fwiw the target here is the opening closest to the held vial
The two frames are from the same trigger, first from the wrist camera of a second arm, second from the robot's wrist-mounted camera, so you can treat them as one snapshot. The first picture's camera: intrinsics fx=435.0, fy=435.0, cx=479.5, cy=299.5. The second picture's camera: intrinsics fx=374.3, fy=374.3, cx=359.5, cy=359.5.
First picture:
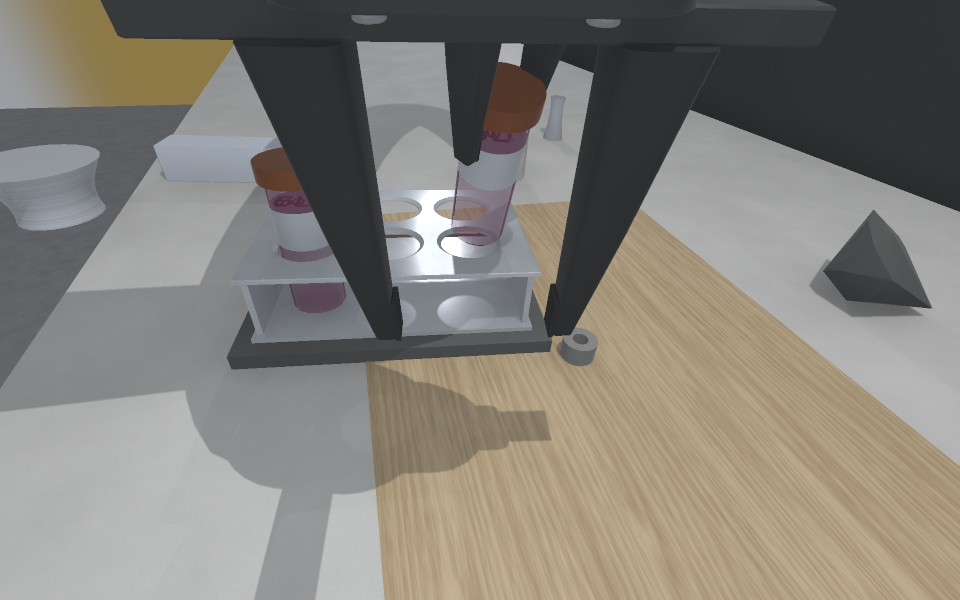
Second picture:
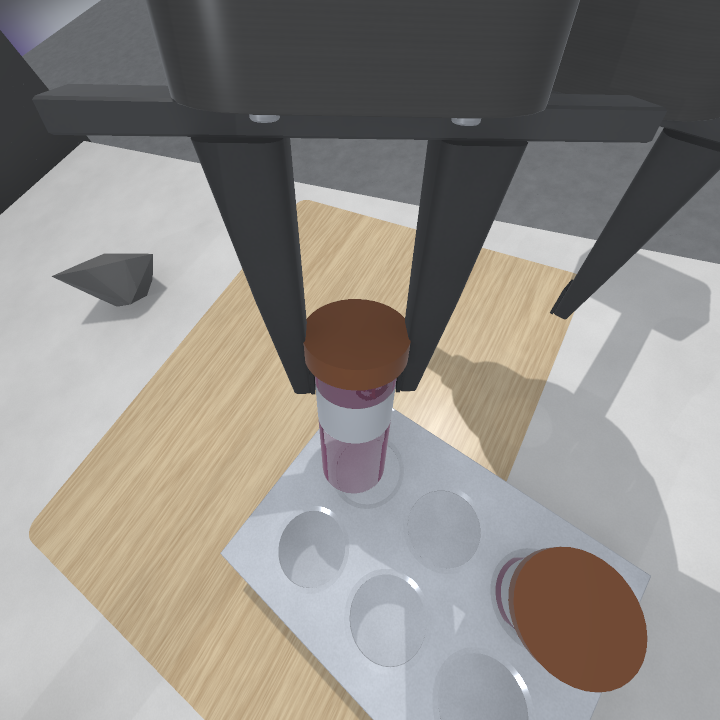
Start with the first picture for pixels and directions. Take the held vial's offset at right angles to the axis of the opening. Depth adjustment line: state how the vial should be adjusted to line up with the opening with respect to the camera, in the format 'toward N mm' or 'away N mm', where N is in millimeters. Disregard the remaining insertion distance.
toward 3.1 mm

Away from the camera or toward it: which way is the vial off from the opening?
away

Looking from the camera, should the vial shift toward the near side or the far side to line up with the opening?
Near side

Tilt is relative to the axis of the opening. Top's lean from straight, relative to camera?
20.1° toward the camera.

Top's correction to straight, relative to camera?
20.1° away from the camera.

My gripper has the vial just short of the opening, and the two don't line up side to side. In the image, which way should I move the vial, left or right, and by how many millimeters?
Left, 3.9 mm

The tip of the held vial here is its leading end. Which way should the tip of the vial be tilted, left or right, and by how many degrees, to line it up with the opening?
Right, 5.1 degrees

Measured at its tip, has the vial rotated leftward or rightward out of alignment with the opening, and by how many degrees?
Leftward, 5.1°
